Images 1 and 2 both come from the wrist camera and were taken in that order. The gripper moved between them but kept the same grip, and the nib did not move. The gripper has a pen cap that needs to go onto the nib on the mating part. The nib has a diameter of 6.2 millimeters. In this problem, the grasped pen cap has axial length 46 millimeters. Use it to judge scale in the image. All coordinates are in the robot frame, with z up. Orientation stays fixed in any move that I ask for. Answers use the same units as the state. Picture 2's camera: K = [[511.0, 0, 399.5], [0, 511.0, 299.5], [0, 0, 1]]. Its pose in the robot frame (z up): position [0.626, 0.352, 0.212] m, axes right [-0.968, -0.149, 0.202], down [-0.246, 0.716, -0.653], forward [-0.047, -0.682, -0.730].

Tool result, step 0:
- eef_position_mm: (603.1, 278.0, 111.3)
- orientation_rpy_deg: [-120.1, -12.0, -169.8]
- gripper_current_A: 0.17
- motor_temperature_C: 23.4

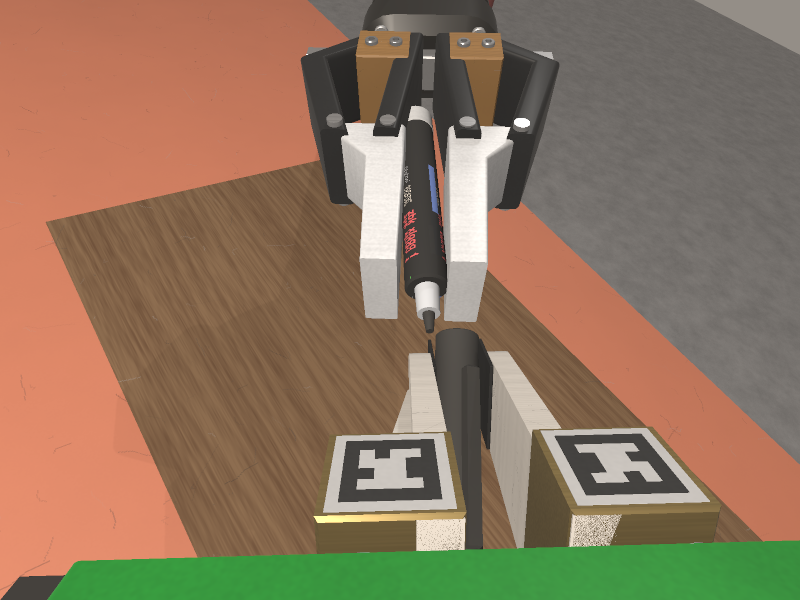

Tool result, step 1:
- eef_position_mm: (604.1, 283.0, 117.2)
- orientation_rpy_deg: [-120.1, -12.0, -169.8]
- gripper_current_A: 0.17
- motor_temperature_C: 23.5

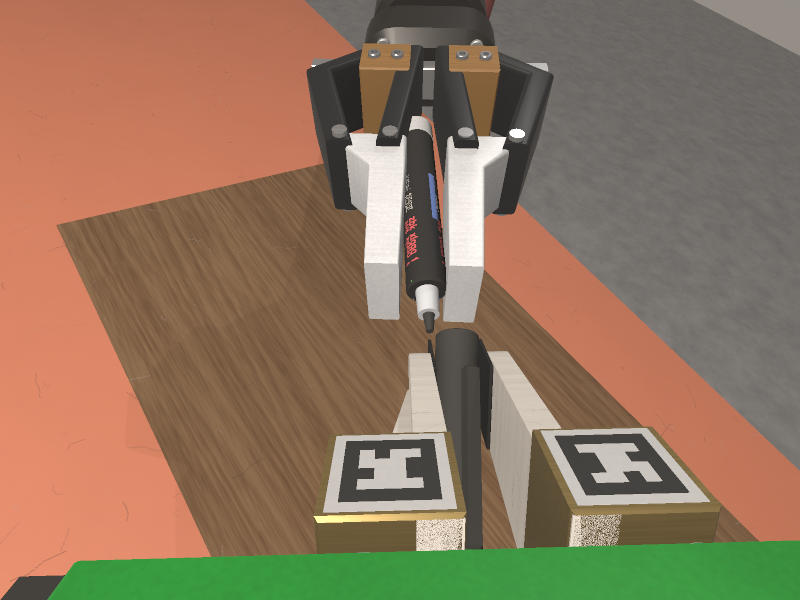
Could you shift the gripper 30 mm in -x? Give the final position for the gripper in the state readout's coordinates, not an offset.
(574.1, 283.0, 117.2)

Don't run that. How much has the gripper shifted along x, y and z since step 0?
(1.0, 5.0, 5.9)

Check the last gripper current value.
0.17 A
